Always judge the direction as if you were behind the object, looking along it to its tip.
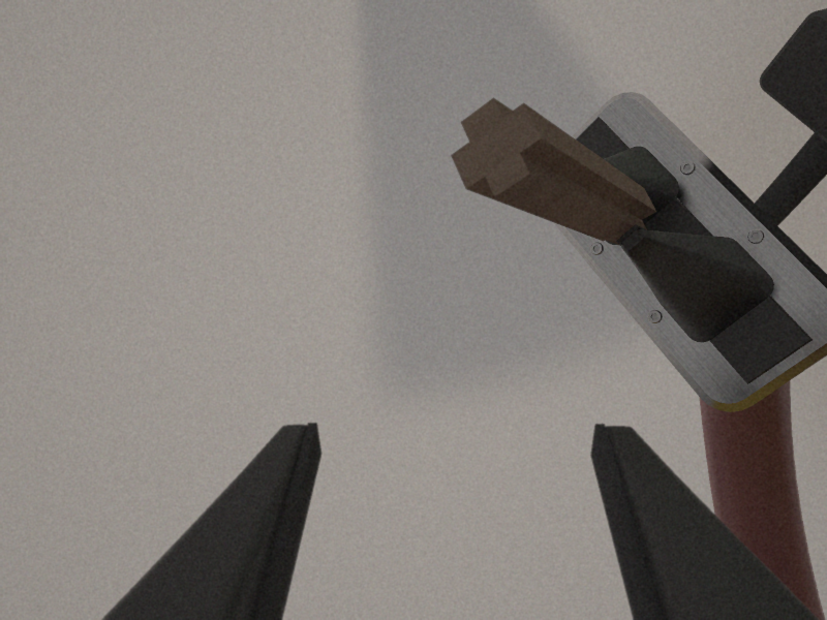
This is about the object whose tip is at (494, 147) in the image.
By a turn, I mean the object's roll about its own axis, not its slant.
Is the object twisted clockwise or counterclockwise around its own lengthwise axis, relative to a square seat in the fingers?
counterclockwise
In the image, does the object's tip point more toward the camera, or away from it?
toward
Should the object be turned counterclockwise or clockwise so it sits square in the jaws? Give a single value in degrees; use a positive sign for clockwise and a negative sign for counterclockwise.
14
